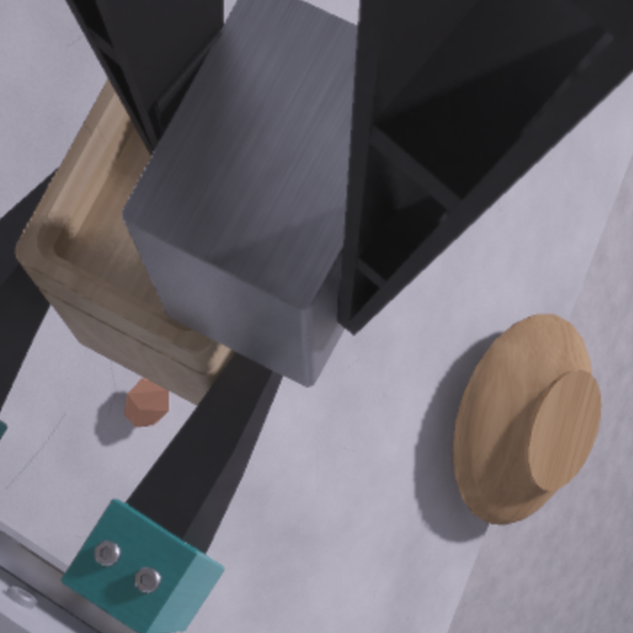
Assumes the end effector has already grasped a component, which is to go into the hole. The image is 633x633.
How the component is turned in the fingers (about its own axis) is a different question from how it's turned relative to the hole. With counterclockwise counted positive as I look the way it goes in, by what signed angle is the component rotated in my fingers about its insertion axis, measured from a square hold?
12.0°

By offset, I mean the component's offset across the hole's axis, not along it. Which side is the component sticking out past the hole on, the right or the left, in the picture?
right

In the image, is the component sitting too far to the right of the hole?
Yes

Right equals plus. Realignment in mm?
-17 mm

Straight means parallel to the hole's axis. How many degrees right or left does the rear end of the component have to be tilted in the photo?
1.9° right.

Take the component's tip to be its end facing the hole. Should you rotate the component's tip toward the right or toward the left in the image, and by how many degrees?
Toward the left, 1.9°

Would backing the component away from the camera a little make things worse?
No
